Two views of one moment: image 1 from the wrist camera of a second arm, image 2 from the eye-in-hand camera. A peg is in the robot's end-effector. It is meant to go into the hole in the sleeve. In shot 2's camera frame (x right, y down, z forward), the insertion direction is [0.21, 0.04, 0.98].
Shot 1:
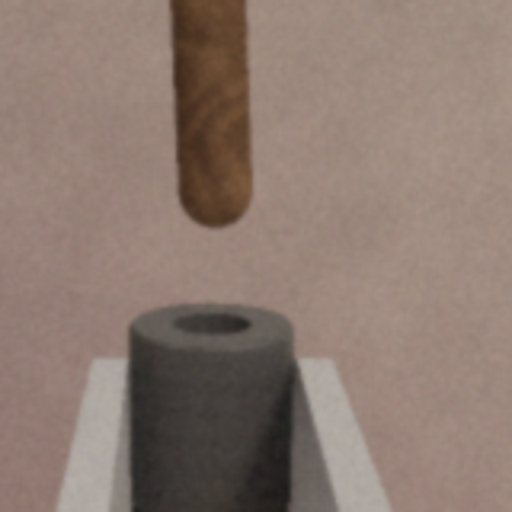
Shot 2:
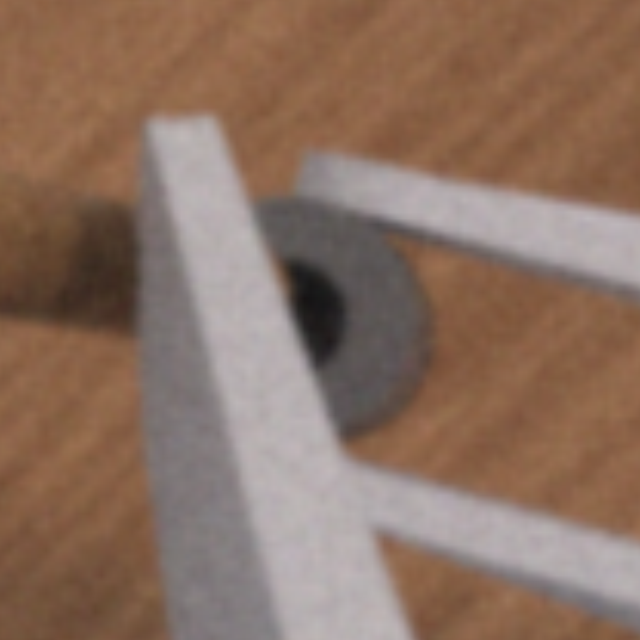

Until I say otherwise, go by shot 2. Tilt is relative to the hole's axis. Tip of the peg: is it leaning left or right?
Right.

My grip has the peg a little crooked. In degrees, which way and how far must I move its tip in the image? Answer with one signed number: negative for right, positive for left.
10°
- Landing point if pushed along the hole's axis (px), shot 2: (262, 303)
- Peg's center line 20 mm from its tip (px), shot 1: (210, 48)

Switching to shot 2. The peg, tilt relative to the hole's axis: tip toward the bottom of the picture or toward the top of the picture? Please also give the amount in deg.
0°
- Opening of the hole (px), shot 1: (211, 323)

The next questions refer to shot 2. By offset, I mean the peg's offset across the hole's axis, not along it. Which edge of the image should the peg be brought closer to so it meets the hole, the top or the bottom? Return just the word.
bottom

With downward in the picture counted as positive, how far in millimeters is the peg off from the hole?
-1 mm
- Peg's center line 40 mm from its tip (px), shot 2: (55, 256)
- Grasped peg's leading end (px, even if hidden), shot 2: (245, 295)
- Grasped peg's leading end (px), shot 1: (216, 228)
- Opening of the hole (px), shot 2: (288, 318)
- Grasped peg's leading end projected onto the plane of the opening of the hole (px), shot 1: (216, 318)

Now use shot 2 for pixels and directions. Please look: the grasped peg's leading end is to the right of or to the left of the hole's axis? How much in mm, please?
Left, 2 mm

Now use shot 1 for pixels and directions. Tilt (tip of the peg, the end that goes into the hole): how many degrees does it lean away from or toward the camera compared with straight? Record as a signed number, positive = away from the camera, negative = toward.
-9°

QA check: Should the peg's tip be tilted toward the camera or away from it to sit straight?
The tip should be tilted 9° away from the camera.
